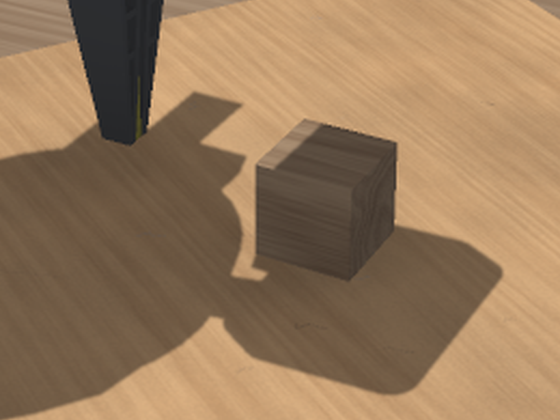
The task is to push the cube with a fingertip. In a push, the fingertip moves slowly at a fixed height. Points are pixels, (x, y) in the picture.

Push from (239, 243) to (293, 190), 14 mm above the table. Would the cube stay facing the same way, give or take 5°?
No
